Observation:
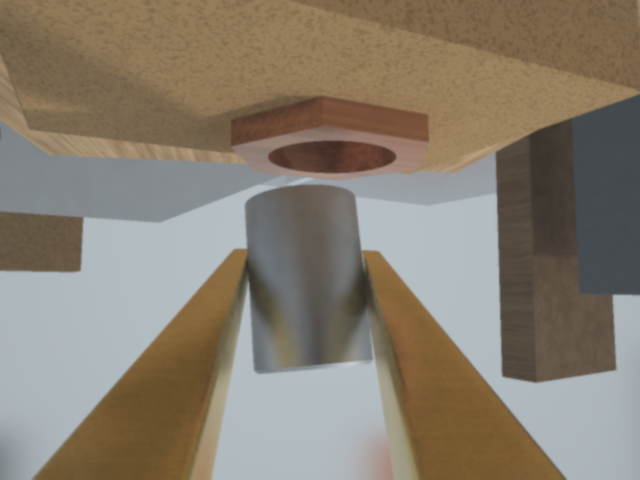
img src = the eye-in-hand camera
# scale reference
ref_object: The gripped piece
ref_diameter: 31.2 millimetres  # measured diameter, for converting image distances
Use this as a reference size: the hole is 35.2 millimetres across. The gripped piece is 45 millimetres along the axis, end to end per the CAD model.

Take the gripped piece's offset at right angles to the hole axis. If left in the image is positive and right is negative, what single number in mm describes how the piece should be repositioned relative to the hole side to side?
-9 mm
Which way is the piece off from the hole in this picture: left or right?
left
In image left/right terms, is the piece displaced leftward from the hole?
Yes
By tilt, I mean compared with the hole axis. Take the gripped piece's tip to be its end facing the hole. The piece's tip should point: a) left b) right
b
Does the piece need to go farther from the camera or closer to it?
Closer to the camera, by 4 mm.
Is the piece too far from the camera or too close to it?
Too far from the camera, by 4 mm.
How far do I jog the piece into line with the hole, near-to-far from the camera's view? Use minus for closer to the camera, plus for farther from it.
-4 mm
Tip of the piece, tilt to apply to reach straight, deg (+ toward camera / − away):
8°
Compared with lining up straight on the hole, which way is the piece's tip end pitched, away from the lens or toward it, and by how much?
Away from the lens, 8°
